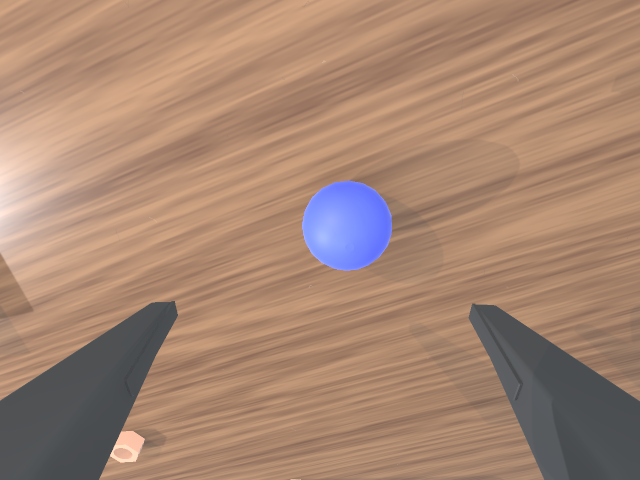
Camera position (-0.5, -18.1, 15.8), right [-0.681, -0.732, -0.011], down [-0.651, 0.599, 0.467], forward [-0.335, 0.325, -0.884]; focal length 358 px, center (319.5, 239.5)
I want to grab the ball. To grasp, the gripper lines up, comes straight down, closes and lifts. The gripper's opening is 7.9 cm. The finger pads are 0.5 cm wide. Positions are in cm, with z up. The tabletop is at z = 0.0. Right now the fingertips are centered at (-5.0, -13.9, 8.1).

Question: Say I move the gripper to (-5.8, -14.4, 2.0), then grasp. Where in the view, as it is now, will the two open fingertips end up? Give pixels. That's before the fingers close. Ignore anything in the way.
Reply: (253, 221) and (440, 222)

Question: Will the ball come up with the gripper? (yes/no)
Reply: yes

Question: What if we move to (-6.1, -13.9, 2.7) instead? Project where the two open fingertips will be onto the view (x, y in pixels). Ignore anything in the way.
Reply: (246, 241) and (437, 242)
